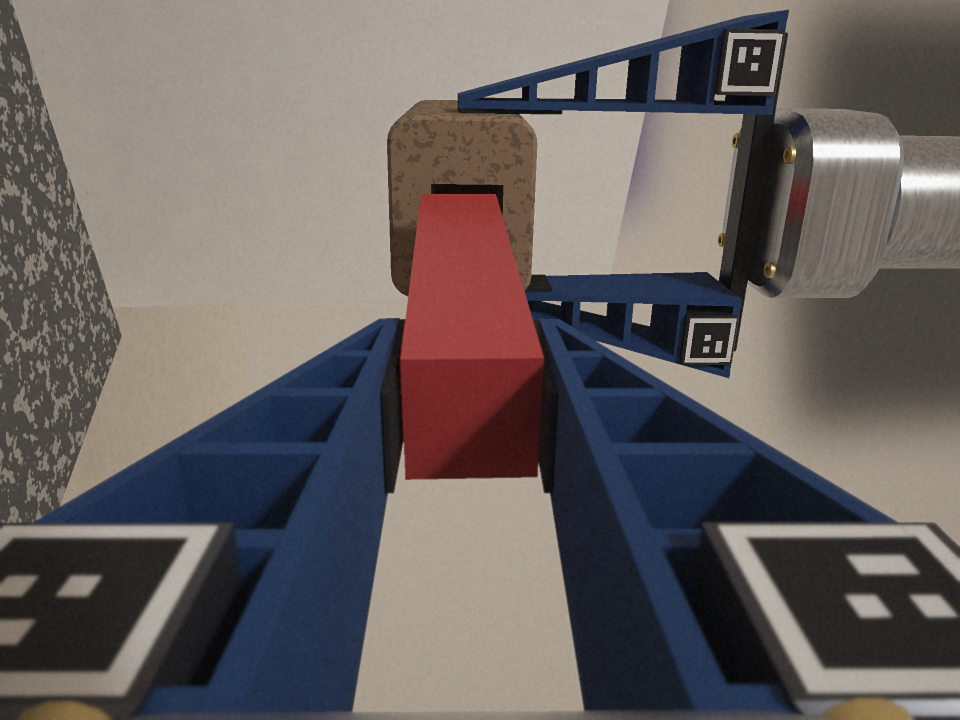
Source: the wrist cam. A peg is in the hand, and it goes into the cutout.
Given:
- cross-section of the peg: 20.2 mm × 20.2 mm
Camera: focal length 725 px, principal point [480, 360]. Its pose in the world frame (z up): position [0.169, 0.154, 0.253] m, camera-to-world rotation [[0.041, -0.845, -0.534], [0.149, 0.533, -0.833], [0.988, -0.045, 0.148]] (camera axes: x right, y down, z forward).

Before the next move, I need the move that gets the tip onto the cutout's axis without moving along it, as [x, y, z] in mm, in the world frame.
[0.6, 0.2, 2.3]
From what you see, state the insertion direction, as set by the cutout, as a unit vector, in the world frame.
[-0.17, -0.98, 0.14]
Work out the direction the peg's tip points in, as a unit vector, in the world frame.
[-0.12, -0.99, 0.11]
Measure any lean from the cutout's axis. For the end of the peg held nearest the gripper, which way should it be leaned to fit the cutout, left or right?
left
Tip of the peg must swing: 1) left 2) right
2
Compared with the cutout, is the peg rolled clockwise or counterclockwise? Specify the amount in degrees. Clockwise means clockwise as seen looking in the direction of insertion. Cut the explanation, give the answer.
1° counterclockwise
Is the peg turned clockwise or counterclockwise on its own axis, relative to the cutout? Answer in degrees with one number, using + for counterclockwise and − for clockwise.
1
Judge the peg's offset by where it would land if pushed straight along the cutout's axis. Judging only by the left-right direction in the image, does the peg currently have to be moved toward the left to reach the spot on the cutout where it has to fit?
No
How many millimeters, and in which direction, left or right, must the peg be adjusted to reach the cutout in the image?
2 mm, right
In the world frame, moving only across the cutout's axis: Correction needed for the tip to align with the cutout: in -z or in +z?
+z
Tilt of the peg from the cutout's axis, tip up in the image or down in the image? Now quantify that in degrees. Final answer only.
3° up
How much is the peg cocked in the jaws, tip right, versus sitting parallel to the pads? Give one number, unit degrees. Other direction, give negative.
-2
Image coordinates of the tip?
[458, 230]
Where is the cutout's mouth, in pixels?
[466, 220]
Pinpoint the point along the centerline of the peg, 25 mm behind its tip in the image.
[460, 257]
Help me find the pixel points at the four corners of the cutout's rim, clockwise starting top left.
[430, 183], [503, 184], [501, 255], [431, 255]
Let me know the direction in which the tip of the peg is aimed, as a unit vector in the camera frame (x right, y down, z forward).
[-0.05, -0.43, 0.90]
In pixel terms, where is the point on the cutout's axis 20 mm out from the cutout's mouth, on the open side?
[467, 236]
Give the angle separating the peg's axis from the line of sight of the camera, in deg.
15
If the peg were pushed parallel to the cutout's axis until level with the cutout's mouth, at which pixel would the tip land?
[458, 222]
